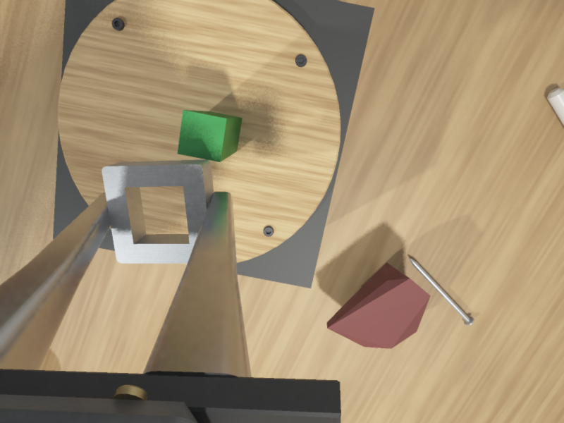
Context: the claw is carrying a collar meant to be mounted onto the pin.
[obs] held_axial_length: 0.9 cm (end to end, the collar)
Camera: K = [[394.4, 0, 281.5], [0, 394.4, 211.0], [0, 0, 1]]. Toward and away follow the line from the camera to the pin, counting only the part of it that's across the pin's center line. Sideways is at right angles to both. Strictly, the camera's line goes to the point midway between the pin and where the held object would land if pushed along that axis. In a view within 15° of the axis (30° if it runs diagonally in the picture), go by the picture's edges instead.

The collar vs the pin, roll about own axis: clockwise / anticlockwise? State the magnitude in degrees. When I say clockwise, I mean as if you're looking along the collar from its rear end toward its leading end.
anticlockwise, 13 deg
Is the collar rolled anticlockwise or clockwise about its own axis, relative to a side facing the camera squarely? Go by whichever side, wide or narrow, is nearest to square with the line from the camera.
clockwise
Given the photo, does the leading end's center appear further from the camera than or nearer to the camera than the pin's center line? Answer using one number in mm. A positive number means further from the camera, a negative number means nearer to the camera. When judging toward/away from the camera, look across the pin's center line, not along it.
19.4
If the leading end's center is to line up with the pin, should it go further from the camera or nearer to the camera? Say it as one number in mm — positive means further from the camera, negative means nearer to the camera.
-19.4
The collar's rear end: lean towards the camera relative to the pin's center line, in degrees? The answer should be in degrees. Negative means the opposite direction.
-5
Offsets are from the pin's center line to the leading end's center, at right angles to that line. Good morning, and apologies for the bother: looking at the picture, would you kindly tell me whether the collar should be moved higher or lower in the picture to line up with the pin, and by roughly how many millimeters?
Higher, by 14.5 mm
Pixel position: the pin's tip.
[201, 136]
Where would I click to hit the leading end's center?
[169, 207]
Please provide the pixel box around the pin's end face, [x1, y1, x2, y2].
[177, 109, 226, 162]
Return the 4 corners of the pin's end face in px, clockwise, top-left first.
[182, 109], [226, 118], [220, 162], [177, 153]
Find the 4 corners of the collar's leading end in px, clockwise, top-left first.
[116, 161], [211, 159], [219, 252], [130, 252]
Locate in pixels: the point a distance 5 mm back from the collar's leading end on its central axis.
[162, 212]
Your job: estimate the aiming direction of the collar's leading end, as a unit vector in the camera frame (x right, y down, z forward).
[0.10, -0.27, 0.96]
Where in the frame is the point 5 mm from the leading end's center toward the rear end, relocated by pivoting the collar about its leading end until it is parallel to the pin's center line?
[163, 211]
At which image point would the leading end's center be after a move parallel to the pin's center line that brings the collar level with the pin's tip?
[172, 205]
